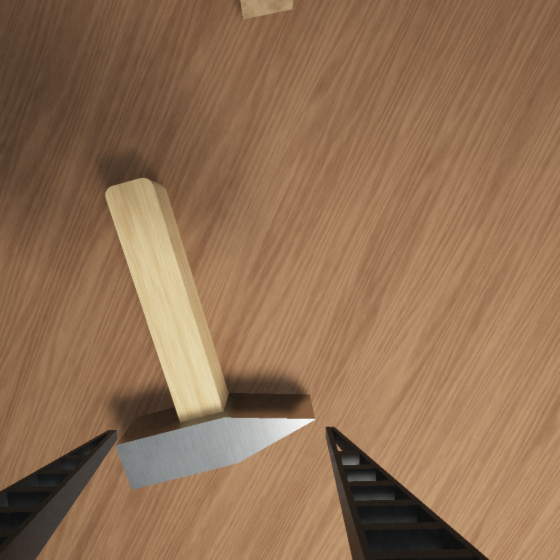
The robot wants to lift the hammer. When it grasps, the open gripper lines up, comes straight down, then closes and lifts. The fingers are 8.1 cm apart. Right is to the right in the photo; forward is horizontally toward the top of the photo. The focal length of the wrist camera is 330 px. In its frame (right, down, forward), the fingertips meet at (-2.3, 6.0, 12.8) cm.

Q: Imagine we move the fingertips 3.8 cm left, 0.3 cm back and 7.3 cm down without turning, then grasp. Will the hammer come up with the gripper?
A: No
